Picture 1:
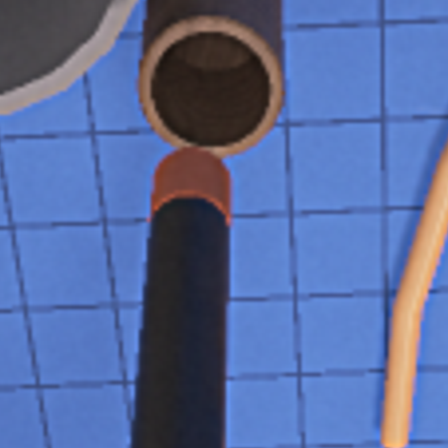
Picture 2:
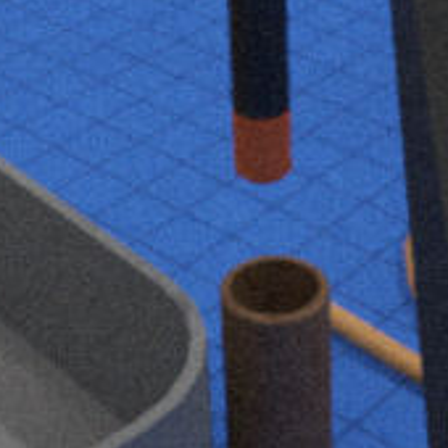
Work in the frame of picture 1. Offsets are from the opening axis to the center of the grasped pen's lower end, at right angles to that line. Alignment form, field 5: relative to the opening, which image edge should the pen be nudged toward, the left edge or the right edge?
Right edge
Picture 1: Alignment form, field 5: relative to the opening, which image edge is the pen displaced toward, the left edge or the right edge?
Left edge
